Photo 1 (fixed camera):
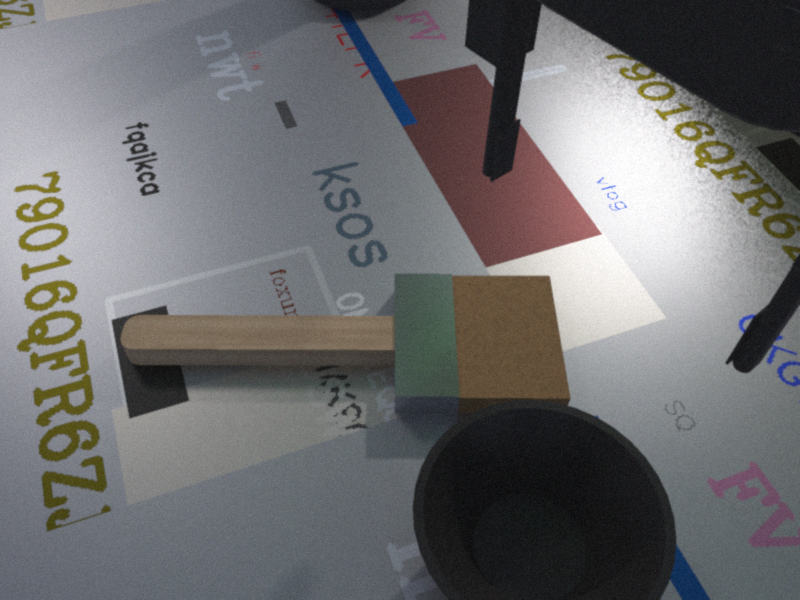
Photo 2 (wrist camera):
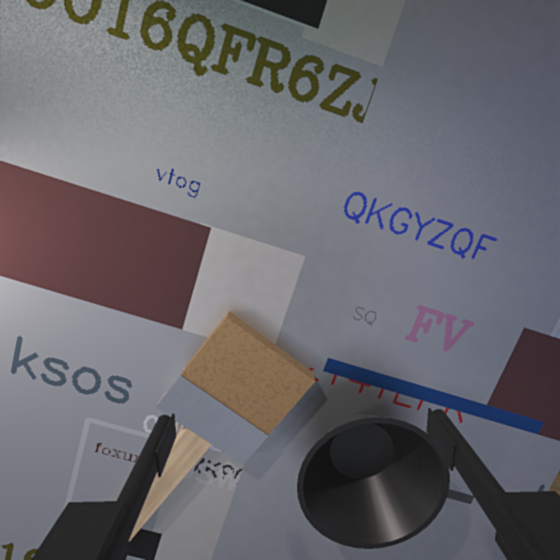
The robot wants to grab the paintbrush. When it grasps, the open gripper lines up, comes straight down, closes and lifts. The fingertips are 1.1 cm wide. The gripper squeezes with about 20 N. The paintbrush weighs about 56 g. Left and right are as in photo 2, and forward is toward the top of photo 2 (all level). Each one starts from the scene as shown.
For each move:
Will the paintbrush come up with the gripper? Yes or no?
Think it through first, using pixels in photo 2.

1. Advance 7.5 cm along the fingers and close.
Open fingertips: (205, 353) and (380, 350)
Their height above the table: 0.1 cm
Way in: a finger hits the paintbrush at (202, 369).
Answer: No

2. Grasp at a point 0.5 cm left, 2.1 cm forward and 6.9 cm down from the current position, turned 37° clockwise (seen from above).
Open fingertips: (209, 269) and (358, 371)
Their height above the table: 0.8 cm
Way in: clear.
Between the pads: nothing. They close 1.1 cm to the side of it.
Answer: No

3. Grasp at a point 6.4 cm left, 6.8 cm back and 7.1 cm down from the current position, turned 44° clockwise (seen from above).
Open fingertips: (125, 403) and (255, 502)
Their height above the table: 0.6 cm
Way in: clear.
The fingers overlap it by 0.6 cm from their tips.
Width at the pads: 1.9 cm
Once gripped, the pads press on it about 5° from head-on.
Weight: about 56 g
Center of mass: (204, 426), 2.1 cm horizontally from the middle of where it's gripped
The pads can hold that.
Answer: Yes

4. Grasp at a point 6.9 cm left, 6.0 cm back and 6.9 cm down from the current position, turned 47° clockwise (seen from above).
Open fingertips: (118, 390) and (244, 497)
Their height above the table: 0.7 cm
Way in: clear.
The fingers overlap it by 0.5 cm from their tips.
Width at the pads: 1.8 cm
Once gripped, the pads press on it head-on.
Weight: about 56 g
Center of mass: (204, 426), 1.9 cm horizontally from the middle of where it's gripped
The pads can hold that.
Answer: Yes

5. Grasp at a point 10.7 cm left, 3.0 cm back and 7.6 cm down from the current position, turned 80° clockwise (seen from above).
Open fingertips: (96, 317) and (144, 469)
Their height above the table: 0.0 cm
Way in: a finger hits the paintbrush at (143, 481).
Answer: No
